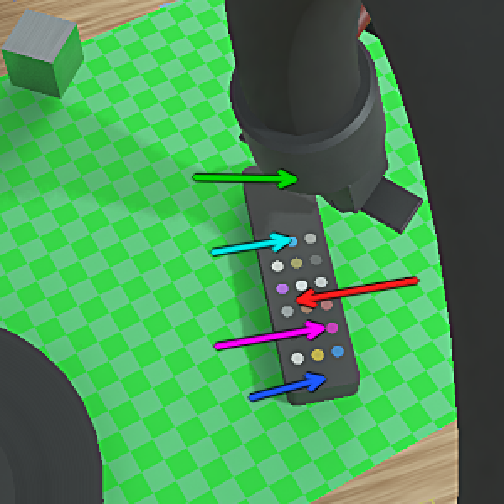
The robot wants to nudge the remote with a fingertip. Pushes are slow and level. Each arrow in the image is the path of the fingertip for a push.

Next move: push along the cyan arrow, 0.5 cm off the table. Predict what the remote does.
It slides, and turns clockwise by about 15° (seen from above).
